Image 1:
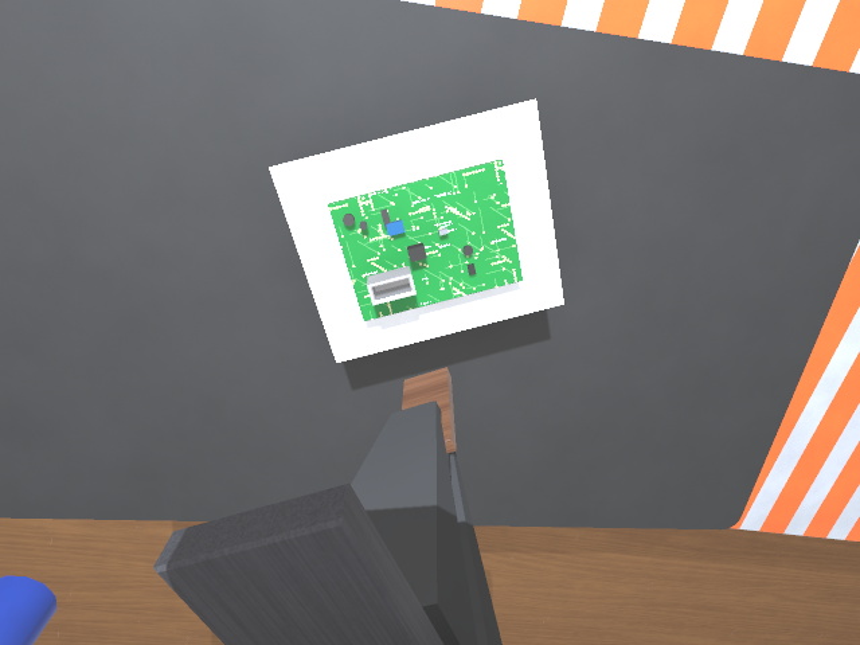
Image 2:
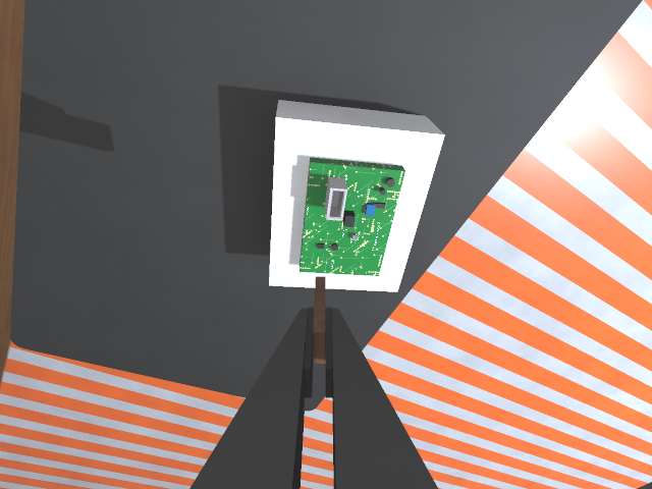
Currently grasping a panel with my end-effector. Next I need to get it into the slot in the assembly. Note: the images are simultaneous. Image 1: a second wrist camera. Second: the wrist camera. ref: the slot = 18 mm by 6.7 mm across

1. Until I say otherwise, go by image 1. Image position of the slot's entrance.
[391, 289]

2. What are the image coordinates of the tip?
[427, 378]

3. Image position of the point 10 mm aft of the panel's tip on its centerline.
[427, 394]

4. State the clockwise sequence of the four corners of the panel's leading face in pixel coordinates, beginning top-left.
[404, 379], [447, 366], [451, 377], [408, 390]

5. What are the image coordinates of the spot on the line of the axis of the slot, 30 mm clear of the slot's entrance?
[393, 309]

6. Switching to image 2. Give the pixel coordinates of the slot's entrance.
[336, 204]

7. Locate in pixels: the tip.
[320, 291]

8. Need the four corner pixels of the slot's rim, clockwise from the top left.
[333, 191], [343, 192], [339, 217], [329, 217]

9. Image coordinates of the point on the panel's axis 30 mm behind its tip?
[319, 333]

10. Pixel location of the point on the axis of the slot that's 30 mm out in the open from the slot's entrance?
[341, 230]

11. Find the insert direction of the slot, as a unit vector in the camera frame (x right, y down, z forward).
[-0.07, -0.58, 0.81]

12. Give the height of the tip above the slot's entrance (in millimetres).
74 mm

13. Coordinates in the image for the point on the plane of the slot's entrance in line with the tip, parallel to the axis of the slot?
[314, 213]

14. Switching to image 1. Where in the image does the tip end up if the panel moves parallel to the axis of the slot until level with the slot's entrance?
[413, 310]

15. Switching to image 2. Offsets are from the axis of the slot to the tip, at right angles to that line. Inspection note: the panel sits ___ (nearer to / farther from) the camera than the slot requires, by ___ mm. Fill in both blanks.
Farther from, 4 mm

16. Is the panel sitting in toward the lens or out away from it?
out

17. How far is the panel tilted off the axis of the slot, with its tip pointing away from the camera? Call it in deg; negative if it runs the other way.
8

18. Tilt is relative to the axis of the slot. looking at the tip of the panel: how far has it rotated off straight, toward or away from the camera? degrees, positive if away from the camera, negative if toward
+8°
